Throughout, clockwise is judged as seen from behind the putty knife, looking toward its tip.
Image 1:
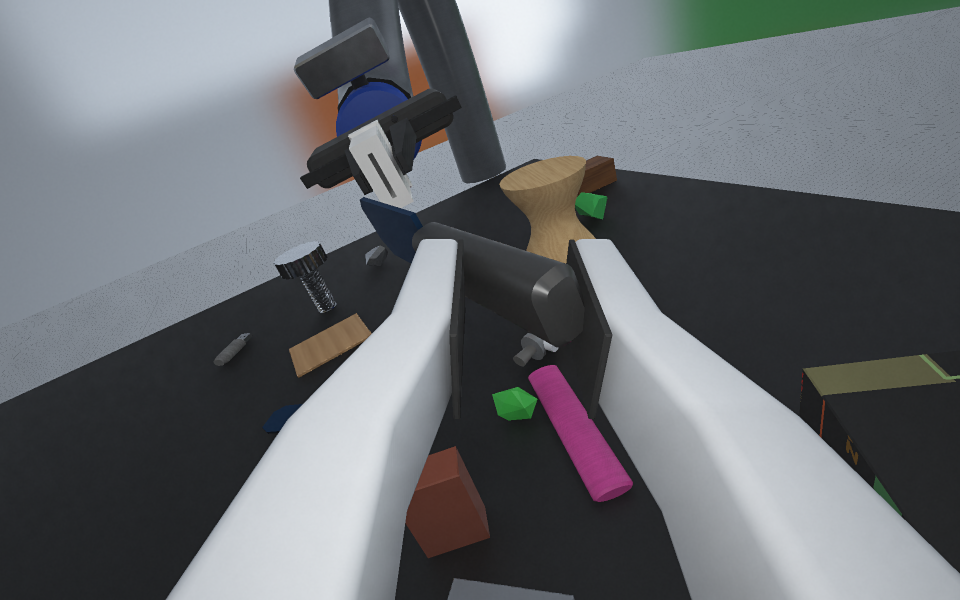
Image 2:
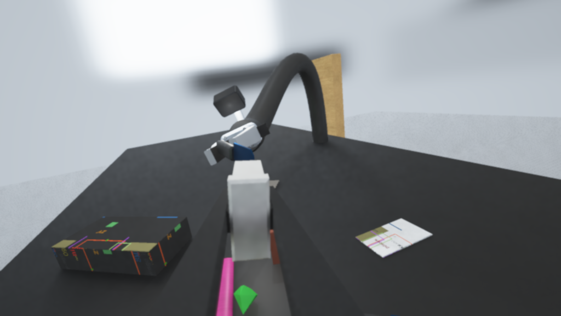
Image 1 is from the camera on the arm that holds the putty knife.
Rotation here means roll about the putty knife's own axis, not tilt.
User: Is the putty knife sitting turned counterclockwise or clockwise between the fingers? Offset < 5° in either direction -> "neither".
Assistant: Counterclockwise
